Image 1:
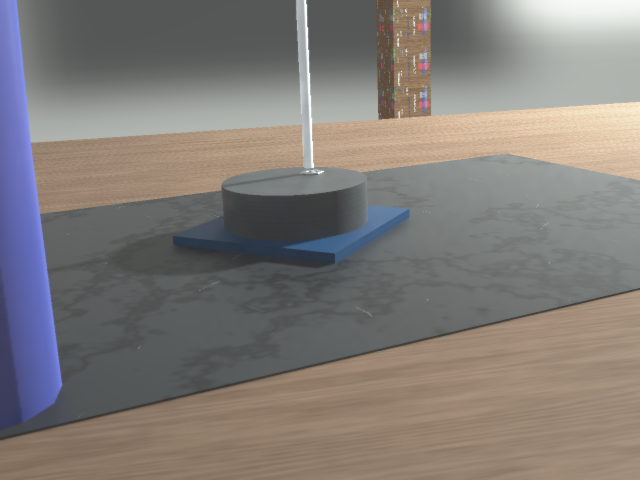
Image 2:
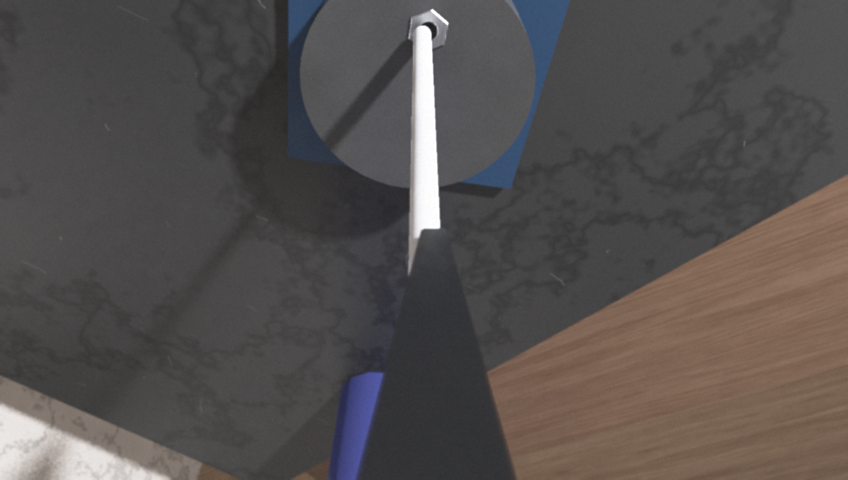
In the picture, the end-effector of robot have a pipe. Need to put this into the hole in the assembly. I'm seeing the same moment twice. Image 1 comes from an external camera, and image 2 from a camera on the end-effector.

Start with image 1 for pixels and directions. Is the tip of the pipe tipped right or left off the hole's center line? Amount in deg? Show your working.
Tip at (308, 167)
50 mm back along its center line: (304, 87)
If it were straight, that would be at (304, 87)
The difference has a component of 0.1 px right
At about 1.62 px/mm, that's 0.1 / 1.62 = 0.1 mm
Its back end leans asin(0.1 / 50) = 0° that way
Answer: 0°
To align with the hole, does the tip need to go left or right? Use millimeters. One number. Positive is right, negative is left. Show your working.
Tip at (308, 167), hole at (312, 171)
Gap along the axis ≈ 2.7 mm
Pushed straight in, it lands at (308, 171)
Its miss has a component of 3.2 px left
Scale that way ≈ 1.58 px/mm
Offset = 3.2 / 1.58 = 2.0 mm
Answer: 2.0
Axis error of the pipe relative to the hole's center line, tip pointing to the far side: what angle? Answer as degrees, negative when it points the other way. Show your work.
If it were straight, the pipe would be seen about 80° from end-on
It's seen about 78° from end-on
Its back end leans 80 - 78 = 2° to the near side, so its tip points to the far side
Answer: 2
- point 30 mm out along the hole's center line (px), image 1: (309, 124)
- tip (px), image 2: (422, 34)
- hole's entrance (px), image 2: (428, 31)
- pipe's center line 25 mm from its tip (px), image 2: (422, 64)
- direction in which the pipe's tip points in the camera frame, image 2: [-0.01, -0.66, 0.75]
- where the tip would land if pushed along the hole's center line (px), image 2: (422, 32)
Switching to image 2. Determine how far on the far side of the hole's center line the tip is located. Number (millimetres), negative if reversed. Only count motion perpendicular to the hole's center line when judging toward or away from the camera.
0.3
